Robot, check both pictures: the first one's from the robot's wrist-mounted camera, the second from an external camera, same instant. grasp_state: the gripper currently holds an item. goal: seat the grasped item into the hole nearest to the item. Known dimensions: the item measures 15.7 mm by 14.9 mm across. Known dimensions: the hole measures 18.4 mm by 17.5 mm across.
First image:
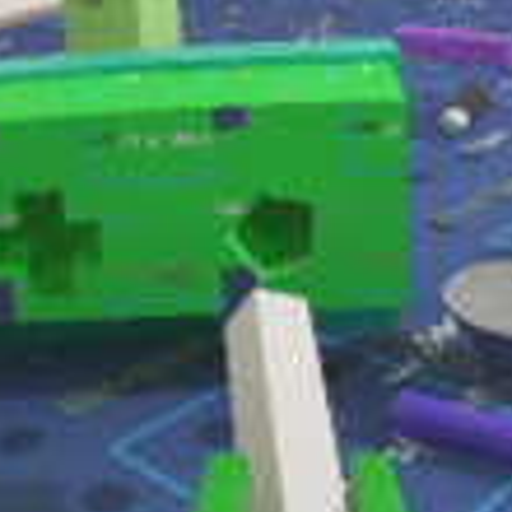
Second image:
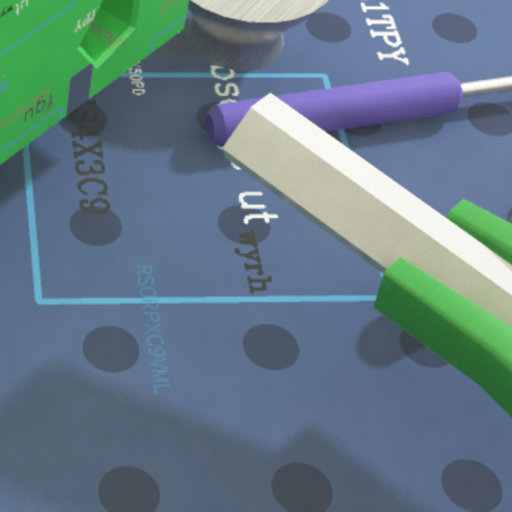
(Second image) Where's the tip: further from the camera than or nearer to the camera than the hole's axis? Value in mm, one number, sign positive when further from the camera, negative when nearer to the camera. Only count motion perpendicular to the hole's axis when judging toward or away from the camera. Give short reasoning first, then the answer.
The second image: tip at [244, 126], hole at [112, 24]
The first image: tip at [269, 322], hole at [276, 235]
Let g be the gap along the axis, d the offset away from the second image's camera, and s the offset downward in the second image
s ≈ 3.0 mm
In the second image it looks 32.5 mm out along the axis: 0.9 g + 0.44 d = 32.5
In the first image it looks -1.5 mm across the axis (right is positive): 0.7 d - 0.71 s = -1.5
Solving: g = 35.7 mm, d = 0.9 mm
Answer: 0.9
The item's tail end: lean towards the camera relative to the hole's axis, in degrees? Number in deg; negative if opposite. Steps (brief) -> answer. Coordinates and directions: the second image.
If it were straight, the item would be seen about 71° from end-on
It's seen about 81° from end-on
Its tail end leans 81 - 71 = 10° further from the camera, so its tip points nearer to the camera
Answer: -10
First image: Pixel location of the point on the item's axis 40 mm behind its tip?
[292, 476]
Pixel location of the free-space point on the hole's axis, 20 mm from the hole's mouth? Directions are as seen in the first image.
[276, 274]
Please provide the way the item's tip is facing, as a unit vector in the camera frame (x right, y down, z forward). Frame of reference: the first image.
[-0.11, -0.61, 0.78]
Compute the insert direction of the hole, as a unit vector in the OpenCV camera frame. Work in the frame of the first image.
[-0.03, -0.47, 0.88]
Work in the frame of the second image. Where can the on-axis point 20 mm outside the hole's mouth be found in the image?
[188, 72]
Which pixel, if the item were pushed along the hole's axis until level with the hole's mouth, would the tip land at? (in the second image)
[106, 37]
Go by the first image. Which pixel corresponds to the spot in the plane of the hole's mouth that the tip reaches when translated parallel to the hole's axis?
[269, 247]
